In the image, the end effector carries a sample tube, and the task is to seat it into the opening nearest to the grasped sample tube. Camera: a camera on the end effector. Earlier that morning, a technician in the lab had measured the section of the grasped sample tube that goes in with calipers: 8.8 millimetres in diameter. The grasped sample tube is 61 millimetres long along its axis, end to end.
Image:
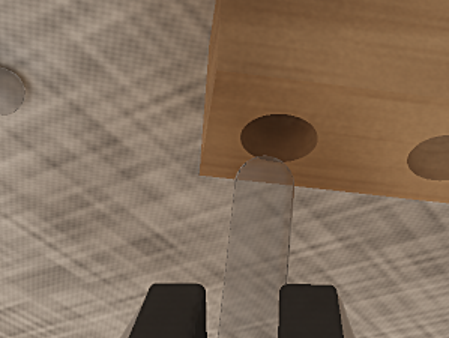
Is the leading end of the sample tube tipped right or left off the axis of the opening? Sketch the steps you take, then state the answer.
Leading end at (266,161)
20 mm back along its center line: (255,284)
If it were straight, that would be at (262,281)
The difference has a component of 7.1 px left
At about 7.31 px/mm, that's 7.1 / 7.31 = 1.0 mm
Its tail end leans asin(1.0 / 20) = 3° that way, so its leading end points right
=> right

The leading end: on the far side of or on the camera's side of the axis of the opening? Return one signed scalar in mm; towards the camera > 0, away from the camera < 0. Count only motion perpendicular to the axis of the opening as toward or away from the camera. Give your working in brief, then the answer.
Leading end at (266,161), opening at (278,139)
Gap along the axis ≈ 11.0 mm
Pushed straight in, it lands at (268,101)
Its miss has a component of 37.1 px towards the camera
Scale that way ≈ 4.11 px/mm
Offset = 37.1 / 4.11 = 9.0 mm
=> +9.0

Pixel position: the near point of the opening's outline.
(279,113)

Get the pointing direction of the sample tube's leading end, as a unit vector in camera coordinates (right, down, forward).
[0.10, -0.91, 0.39]
